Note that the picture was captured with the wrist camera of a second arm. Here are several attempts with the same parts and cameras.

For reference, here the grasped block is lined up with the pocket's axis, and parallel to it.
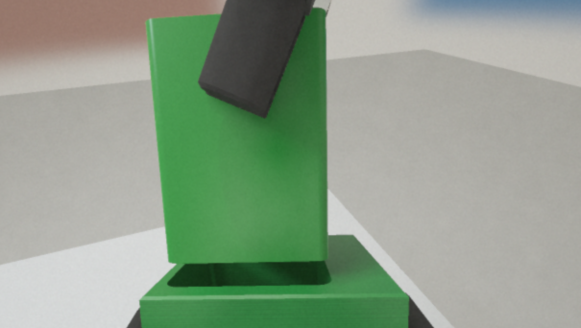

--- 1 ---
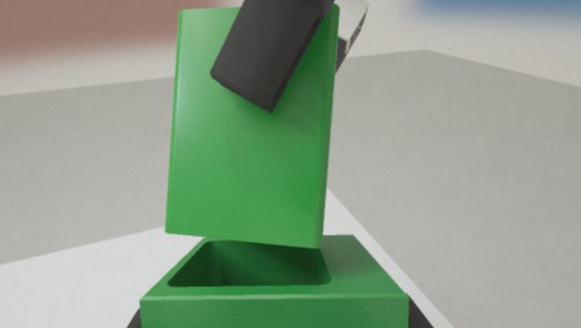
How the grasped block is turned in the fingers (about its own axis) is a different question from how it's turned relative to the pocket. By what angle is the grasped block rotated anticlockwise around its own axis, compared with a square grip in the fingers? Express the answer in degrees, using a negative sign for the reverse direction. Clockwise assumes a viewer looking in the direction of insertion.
0

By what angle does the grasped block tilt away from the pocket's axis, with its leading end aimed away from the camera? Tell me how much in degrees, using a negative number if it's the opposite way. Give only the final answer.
-7

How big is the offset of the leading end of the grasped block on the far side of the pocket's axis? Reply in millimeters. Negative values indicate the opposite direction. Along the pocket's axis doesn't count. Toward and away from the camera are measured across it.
-0.5

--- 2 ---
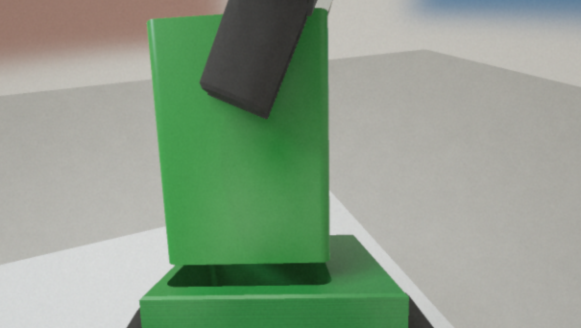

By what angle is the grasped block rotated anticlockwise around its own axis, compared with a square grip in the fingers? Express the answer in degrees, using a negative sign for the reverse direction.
0

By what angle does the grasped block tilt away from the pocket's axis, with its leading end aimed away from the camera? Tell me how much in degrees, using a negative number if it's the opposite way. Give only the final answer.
0

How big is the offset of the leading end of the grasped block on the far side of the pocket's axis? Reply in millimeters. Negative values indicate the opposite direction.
-0.5

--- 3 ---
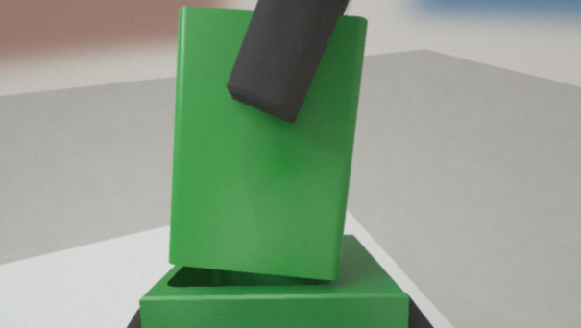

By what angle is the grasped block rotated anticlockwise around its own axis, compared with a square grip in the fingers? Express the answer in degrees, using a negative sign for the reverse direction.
0

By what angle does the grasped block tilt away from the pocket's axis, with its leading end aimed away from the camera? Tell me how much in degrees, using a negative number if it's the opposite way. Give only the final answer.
-1

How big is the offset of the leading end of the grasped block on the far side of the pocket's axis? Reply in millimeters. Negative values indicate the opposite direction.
-5.8

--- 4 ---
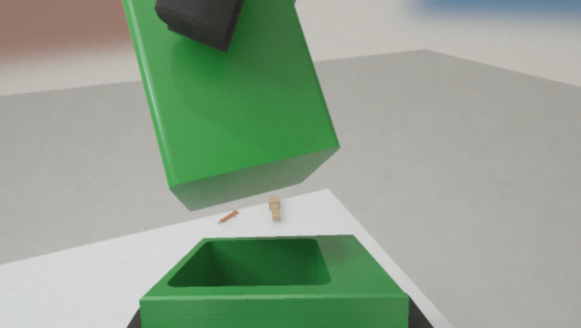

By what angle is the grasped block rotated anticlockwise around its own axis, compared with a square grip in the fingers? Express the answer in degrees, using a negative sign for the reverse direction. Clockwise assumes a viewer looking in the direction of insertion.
16

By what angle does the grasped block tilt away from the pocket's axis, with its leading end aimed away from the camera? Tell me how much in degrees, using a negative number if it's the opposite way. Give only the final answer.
-16

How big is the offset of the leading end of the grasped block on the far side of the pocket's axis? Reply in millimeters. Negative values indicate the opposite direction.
-5.9

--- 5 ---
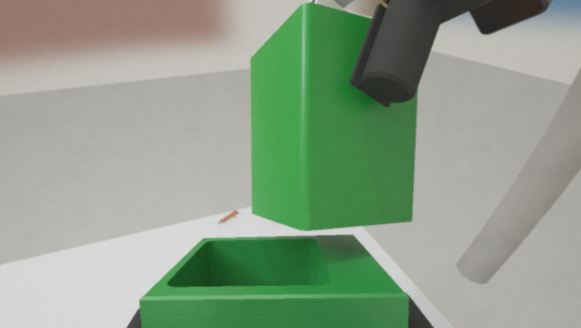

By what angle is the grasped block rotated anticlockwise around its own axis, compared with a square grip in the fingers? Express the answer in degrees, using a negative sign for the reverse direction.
0

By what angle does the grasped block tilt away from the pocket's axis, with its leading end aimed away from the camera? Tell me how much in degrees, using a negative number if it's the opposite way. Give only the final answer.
-3

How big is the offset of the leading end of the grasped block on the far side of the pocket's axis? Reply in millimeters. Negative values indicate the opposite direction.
16.2

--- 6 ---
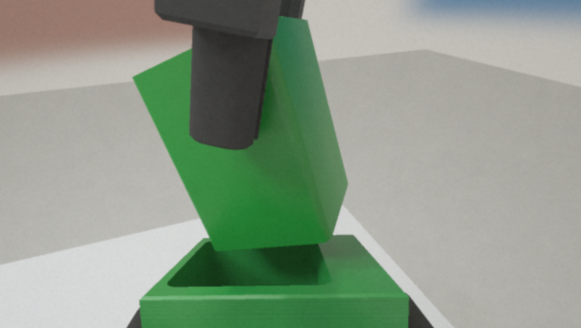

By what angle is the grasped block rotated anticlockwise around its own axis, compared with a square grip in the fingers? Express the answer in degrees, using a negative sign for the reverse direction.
-11

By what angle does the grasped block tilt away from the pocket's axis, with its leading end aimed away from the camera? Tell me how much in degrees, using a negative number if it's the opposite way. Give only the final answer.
14

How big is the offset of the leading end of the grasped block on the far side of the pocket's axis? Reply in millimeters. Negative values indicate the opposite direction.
18.4

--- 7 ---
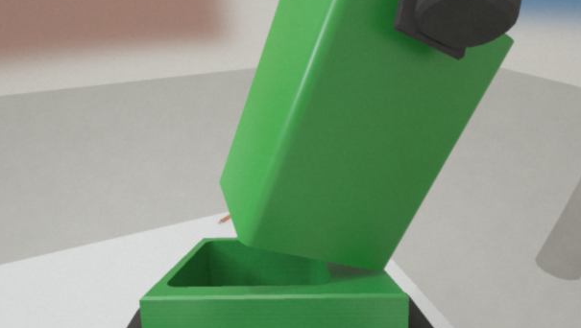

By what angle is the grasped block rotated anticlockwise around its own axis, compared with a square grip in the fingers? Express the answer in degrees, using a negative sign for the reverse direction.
5

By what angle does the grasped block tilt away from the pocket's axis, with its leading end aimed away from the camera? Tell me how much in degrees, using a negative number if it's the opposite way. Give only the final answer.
10

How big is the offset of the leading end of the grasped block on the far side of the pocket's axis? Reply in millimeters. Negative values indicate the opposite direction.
-6.1
